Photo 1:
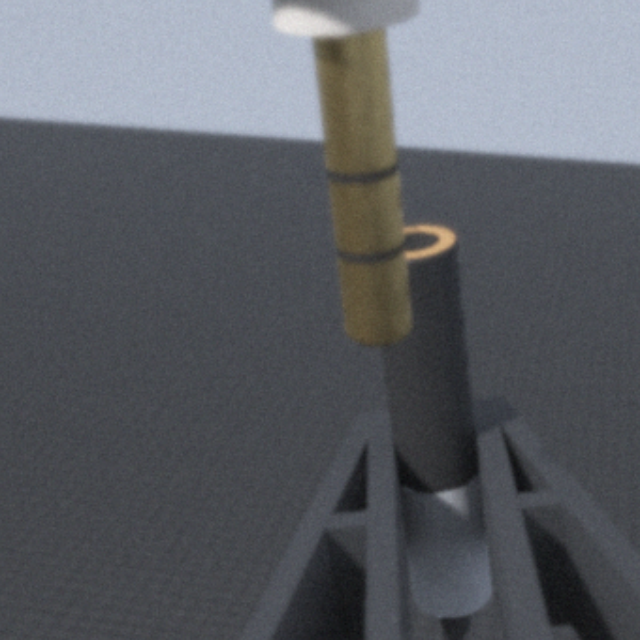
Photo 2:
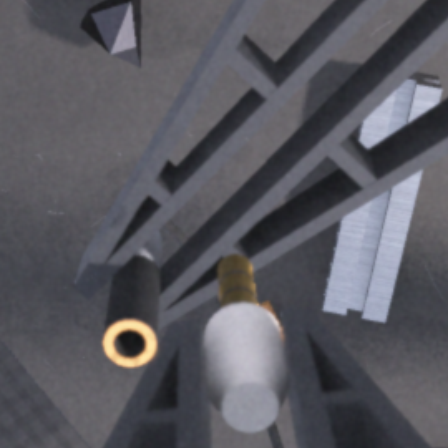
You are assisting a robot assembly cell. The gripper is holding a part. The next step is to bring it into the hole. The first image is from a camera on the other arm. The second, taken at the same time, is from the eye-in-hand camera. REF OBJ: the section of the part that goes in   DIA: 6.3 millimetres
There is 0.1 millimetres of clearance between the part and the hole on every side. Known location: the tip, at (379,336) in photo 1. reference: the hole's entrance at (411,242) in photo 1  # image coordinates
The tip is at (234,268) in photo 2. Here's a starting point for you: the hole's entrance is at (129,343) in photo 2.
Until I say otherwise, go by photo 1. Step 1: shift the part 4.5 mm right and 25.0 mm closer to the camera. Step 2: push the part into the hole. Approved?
No. That move goes the wrong way. Move the part 4.5 mm right and 25.0 mm farther from the camera. Then push it straight in.
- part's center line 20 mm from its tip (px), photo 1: (359,134)
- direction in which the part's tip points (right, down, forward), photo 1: [0.09, 0.87, 0.49]
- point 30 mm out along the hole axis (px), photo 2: (121,429)
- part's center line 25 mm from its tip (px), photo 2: (241,324)
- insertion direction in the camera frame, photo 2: [-0.03, -0.45, 0.89]
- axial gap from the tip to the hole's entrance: 0.2 mm
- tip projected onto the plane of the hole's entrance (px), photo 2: (234,267)
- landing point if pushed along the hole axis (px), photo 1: (380,339)
